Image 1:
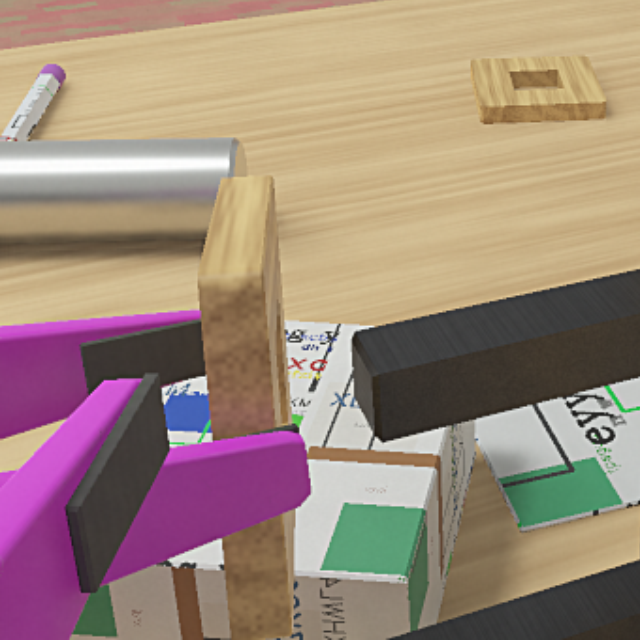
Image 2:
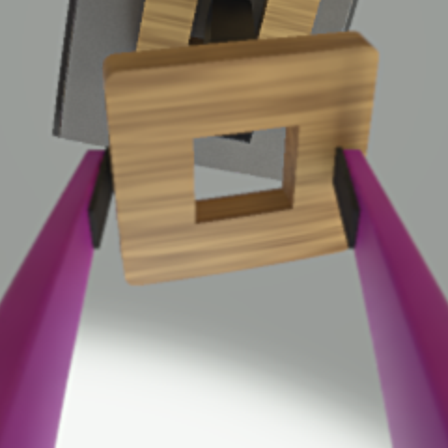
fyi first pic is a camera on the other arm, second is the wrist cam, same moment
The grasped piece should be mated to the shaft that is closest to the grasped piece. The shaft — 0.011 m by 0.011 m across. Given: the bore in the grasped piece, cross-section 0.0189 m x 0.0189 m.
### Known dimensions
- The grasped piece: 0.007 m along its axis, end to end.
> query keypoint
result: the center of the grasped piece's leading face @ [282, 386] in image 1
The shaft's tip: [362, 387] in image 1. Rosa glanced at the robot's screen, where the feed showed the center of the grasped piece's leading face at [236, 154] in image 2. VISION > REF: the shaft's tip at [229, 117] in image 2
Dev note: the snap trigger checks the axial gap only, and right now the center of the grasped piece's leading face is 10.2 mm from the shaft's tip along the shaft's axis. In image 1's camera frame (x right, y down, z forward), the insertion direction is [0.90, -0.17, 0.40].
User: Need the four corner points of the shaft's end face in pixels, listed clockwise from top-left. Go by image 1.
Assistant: [350, 340], [371, 377], [374, 436], [354, 397]

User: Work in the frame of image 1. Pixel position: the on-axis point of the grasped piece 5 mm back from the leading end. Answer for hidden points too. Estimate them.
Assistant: [243, 389]

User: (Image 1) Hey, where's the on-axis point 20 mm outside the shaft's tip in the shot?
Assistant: [210, 423]

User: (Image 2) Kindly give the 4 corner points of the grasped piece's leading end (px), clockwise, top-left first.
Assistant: [100, 53], [363, 28], [339, 228], [122, 263]

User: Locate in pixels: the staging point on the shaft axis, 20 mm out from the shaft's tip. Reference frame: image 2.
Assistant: [230, 172]

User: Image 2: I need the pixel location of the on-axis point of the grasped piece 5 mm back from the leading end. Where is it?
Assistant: [243, 169]

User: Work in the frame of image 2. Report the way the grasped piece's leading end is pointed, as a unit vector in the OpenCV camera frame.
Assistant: [-0.23, -0.43, 0.87]

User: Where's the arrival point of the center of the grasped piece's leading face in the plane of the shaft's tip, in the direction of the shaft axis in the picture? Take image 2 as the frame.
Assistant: [235, 127]

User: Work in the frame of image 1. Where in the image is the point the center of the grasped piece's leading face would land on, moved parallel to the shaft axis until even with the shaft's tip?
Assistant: [358, 368]

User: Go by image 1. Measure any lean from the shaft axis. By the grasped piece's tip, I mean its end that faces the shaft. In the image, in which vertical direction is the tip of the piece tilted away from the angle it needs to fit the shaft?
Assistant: Down

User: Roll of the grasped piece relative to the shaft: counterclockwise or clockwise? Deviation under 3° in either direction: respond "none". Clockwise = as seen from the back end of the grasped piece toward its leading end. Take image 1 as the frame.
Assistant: counterclockwise

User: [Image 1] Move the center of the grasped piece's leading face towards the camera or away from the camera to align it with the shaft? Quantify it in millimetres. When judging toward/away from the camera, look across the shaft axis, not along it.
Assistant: 0.2 mm towards

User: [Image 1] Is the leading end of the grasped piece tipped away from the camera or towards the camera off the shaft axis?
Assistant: towards

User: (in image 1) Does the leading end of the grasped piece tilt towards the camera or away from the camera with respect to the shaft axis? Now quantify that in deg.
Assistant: 11° towards

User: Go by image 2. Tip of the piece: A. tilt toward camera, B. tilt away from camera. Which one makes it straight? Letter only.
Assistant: B
